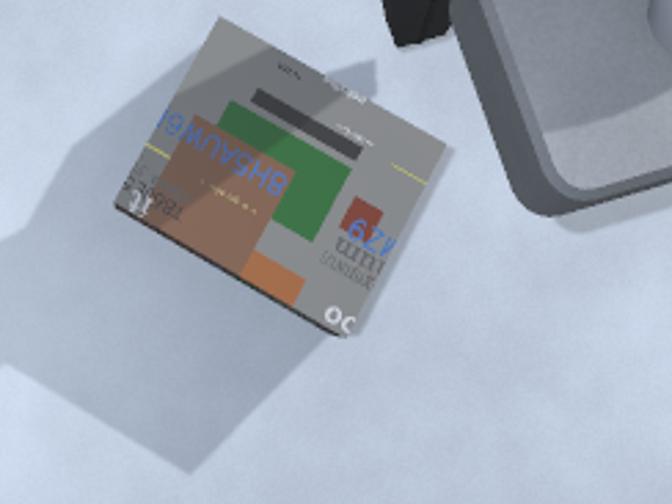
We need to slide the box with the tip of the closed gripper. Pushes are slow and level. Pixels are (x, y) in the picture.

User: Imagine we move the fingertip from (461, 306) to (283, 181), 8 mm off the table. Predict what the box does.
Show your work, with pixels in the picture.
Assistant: In the picture, it goes mostly left.
The center of mass is at (275, 177).
The push's line passes through the center of mass.
Pushing left, through the center of mass, slides it with almost no turn.
Answer: It slides along with almost no turn.
